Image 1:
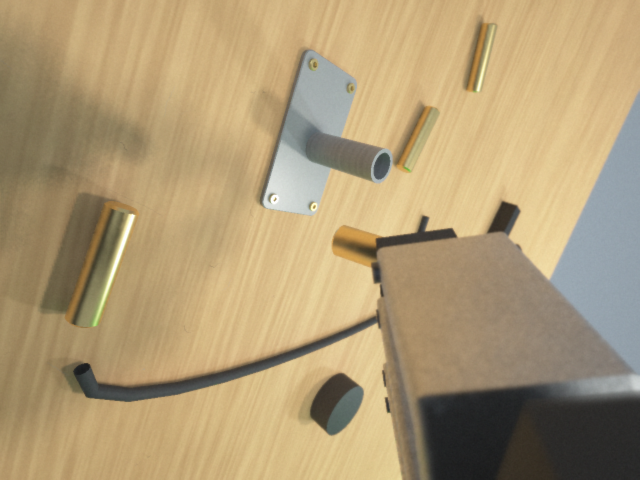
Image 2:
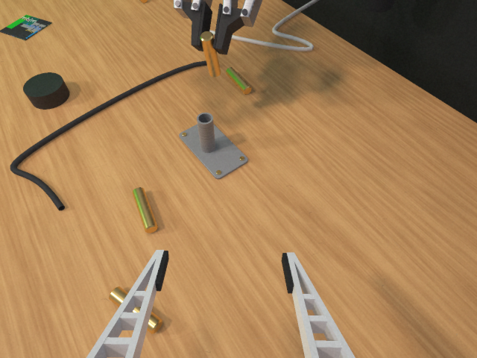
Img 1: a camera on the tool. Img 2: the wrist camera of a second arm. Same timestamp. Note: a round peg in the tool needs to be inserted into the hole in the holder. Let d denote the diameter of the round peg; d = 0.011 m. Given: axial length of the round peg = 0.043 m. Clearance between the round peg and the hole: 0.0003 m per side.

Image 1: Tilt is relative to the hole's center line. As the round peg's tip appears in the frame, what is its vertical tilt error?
Tip tilted down
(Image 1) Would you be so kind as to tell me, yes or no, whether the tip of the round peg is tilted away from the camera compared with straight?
No
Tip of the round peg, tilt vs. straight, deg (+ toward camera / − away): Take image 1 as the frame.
11.4°
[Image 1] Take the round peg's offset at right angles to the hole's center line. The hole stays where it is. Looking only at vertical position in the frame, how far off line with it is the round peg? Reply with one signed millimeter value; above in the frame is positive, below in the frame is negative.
-31.7 mm
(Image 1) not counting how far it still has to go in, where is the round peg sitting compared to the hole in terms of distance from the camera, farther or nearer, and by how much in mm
nearer, 31.5 mm
